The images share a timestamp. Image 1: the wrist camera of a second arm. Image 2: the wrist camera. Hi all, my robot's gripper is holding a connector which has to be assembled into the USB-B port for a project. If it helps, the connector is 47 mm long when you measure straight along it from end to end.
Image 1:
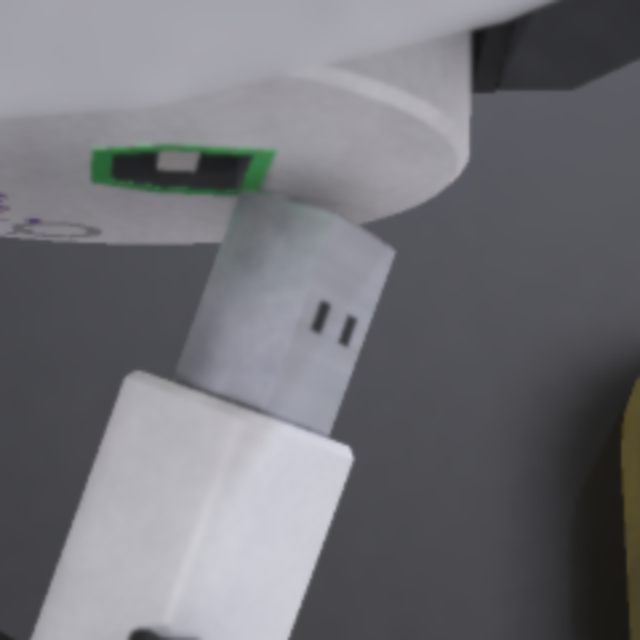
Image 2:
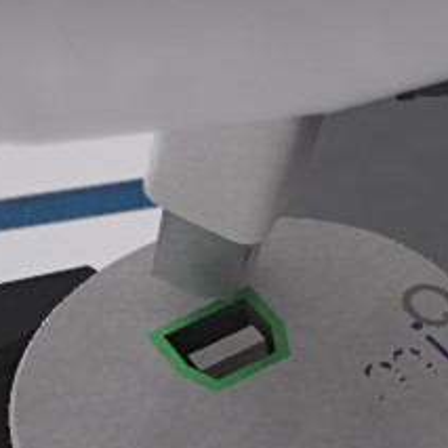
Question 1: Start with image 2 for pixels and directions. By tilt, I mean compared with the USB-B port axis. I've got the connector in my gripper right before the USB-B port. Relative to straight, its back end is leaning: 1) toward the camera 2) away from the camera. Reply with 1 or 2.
1
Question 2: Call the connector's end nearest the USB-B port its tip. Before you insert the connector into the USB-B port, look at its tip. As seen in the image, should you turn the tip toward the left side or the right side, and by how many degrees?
The right side, 14.2 degrees
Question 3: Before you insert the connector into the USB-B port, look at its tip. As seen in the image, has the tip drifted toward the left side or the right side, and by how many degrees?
The left side, 14.2 degrees
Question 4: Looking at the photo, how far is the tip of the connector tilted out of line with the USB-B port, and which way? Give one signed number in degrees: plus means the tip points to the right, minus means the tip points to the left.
-14.2°
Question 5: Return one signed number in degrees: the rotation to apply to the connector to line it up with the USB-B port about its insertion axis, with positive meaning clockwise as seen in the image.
35.9
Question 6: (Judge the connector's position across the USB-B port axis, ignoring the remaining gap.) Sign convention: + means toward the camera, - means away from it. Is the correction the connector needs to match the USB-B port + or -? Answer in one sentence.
The correction is +.
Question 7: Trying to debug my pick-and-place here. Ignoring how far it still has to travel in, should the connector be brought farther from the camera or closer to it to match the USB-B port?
Closer
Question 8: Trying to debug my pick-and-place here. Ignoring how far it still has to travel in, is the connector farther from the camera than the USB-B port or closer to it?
Farther
